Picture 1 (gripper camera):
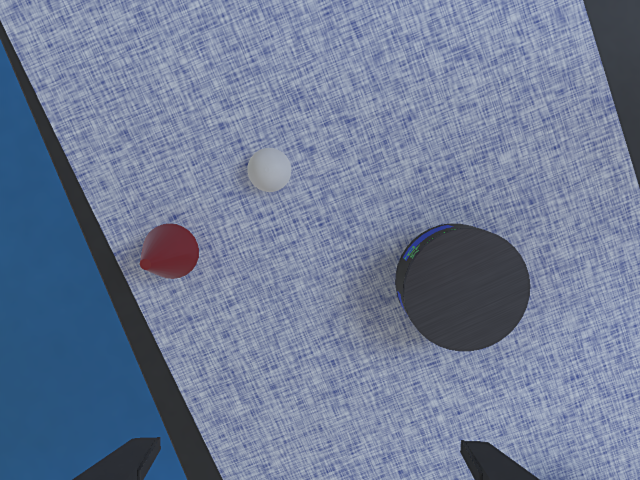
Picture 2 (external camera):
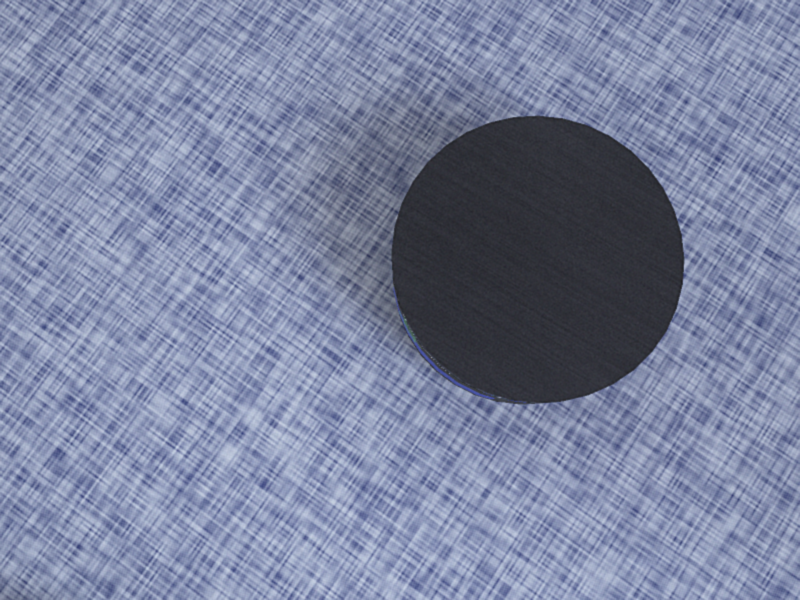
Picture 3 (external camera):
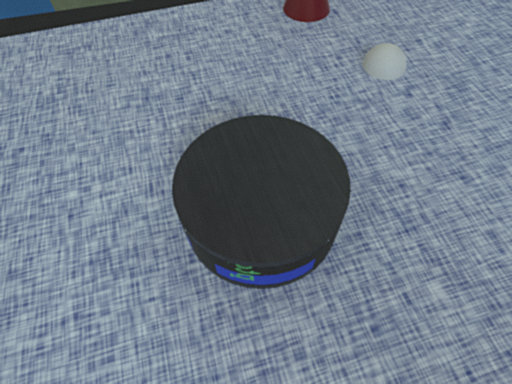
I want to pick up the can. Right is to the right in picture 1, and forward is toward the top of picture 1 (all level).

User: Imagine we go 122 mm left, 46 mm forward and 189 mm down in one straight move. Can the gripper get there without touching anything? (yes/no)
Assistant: yes
